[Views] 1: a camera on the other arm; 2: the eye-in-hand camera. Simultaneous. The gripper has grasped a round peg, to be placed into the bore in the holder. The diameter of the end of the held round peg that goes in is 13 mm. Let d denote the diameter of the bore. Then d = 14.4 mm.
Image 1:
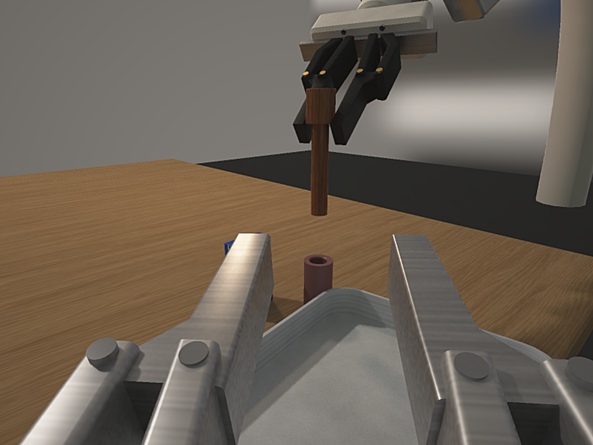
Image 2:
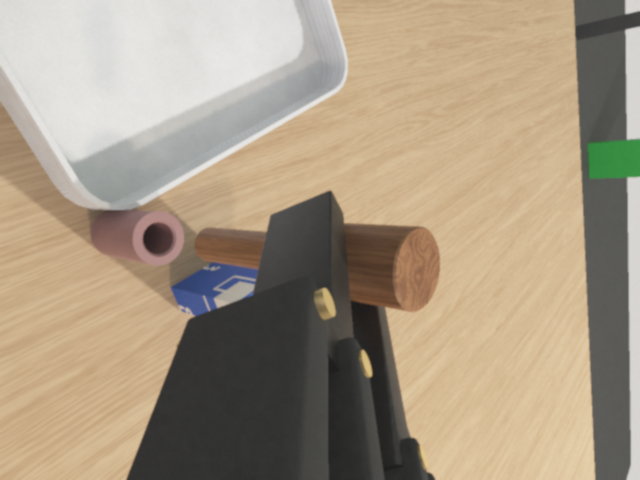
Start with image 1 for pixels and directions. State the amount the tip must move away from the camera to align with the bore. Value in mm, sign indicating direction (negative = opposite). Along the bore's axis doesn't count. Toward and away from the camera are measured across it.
0

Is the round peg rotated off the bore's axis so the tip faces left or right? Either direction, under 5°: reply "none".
none

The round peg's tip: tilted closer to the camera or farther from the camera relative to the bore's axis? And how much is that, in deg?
0°
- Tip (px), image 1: x=319, y=213
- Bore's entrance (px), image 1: x=318, y=260
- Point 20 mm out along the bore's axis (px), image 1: x=318, y=237
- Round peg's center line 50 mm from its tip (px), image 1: x=320, y=149
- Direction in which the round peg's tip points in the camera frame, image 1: [0.01, 0.95, 0.31]
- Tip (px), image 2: x=209, y=244
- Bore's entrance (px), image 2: x=159, y=238
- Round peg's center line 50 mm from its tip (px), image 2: x=299, y=255
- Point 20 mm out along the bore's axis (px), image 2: x=182, y=241
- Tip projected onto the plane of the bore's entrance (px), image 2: x=159, y=238
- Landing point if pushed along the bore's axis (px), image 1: x=318, y=260
